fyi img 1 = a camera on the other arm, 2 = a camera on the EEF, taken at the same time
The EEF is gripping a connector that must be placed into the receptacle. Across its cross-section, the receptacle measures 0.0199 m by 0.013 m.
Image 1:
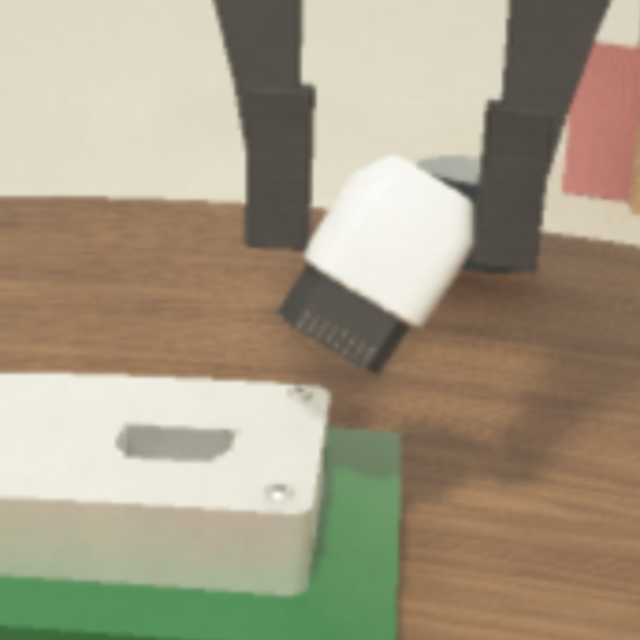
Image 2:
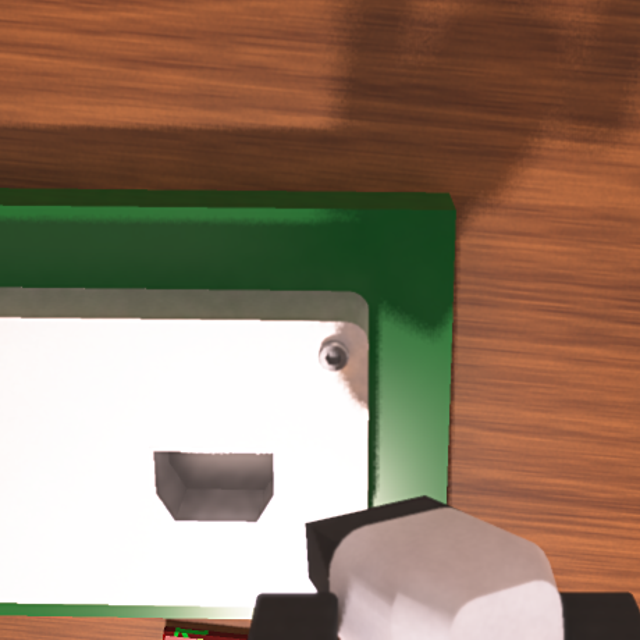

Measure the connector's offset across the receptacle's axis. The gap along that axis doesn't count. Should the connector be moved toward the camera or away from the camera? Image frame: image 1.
away from the camera
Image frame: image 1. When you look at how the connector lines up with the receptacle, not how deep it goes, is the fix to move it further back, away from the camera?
Yes
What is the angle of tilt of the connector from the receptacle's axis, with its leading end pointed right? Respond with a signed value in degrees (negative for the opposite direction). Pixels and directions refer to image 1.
-30
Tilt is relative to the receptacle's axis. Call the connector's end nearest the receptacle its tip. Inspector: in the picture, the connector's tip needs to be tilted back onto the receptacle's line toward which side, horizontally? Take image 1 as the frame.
Right
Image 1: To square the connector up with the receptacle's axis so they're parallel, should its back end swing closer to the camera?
Yes
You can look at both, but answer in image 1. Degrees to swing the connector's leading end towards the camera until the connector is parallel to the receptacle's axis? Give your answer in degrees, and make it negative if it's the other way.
-14
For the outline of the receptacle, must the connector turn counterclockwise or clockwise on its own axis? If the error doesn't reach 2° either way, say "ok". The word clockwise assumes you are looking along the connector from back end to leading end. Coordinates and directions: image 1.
ok
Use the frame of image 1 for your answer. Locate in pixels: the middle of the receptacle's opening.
(175,443)
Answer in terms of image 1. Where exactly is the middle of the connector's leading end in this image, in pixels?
(327,344)
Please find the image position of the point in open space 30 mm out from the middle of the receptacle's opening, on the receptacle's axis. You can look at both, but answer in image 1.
(171,281)
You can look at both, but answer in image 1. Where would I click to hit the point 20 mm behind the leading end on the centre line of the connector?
(391,244)
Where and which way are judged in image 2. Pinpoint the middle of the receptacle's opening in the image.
(214,487)
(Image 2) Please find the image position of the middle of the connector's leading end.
(368,552)
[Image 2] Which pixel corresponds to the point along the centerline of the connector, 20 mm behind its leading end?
(445,599)
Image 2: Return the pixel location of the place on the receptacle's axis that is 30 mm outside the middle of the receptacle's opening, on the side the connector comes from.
(175,607)
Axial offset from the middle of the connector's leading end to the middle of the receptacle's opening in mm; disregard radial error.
20 mm
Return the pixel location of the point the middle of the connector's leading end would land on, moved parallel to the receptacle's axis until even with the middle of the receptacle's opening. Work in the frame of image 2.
(369,480)
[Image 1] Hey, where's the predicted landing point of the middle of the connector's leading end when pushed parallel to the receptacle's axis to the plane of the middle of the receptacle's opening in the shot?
(323,448)
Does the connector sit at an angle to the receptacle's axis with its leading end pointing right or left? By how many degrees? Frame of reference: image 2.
25° left
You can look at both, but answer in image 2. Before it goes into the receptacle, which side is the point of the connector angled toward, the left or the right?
It's angled toward the left.
